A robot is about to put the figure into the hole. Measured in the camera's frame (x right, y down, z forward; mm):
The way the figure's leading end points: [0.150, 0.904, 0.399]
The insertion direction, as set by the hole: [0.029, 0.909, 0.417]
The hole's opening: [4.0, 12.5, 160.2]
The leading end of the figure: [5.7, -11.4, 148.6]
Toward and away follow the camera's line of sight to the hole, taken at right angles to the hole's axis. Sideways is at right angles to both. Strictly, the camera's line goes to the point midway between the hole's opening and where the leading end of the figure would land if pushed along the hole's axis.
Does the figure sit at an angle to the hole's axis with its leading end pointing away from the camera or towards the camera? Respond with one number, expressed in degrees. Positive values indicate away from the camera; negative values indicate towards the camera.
-1
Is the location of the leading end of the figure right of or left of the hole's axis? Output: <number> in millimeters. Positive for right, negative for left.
2.5
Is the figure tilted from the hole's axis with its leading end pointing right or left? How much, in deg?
Right, 7°
